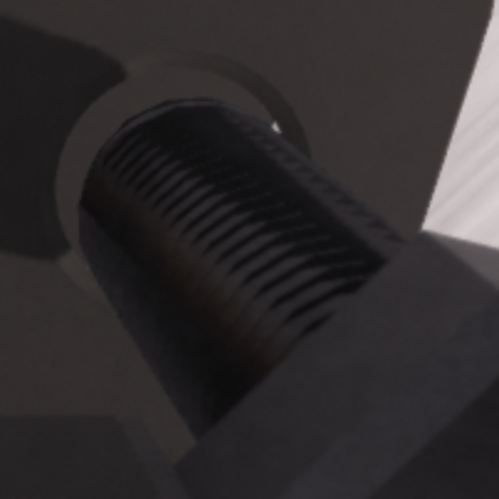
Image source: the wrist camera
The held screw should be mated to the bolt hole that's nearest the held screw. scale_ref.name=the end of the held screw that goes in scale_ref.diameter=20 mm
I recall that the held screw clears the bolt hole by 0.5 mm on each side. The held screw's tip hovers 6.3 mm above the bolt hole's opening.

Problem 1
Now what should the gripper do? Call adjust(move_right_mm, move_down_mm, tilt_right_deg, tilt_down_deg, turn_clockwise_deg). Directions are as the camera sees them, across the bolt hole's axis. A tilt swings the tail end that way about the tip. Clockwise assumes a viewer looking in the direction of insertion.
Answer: adjust(0.0, -0.5, 0, 0, 0)

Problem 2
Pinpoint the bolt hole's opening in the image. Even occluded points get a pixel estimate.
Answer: [175, 187]

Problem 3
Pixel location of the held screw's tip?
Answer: [190, 209]

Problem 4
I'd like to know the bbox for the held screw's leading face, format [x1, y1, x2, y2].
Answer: [85, 105, 295, 311]

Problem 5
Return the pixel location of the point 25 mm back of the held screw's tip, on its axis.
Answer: [257, 286]

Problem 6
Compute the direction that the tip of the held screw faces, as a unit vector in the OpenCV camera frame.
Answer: [-0.05, -0.23, 0.97]

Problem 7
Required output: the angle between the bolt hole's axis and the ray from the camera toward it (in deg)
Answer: 17

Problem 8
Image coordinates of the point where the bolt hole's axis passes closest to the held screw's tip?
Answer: [190, 204]

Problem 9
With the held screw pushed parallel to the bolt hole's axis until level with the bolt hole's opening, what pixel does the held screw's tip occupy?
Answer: [175, 193]
